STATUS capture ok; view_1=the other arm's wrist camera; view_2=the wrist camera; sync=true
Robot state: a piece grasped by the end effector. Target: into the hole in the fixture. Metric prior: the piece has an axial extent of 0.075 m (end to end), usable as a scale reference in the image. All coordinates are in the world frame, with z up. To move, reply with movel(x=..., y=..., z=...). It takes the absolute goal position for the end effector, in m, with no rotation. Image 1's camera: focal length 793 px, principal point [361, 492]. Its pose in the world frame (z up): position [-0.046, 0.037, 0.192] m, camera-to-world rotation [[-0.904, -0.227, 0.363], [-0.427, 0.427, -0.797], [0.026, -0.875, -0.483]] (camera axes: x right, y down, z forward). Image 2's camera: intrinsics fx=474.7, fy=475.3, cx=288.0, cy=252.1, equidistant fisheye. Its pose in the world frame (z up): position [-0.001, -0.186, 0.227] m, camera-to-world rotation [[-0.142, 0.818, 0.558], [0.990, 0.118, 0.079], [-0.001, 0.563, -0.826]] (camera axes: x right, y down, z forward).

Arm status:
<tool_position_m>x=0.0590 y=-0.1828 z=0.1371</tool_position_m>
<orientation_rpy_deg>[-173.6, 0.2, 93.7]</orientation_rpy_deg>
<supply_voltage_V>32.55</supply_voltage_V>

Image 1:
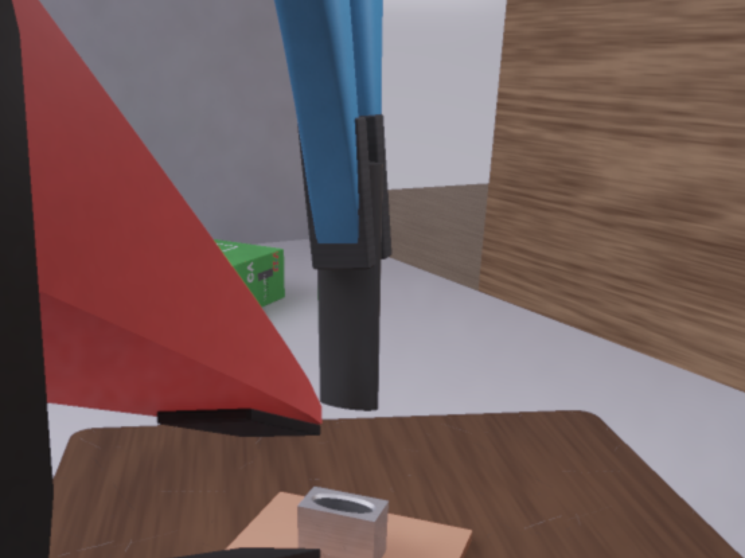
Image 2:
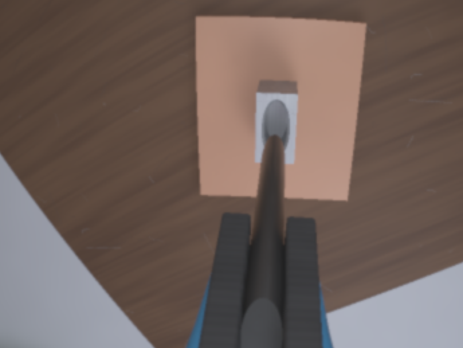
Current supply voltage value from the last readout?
32.55 V
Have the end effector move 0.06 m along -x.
movel(x=-0.0010, y=-0.1828, z=0.1371)
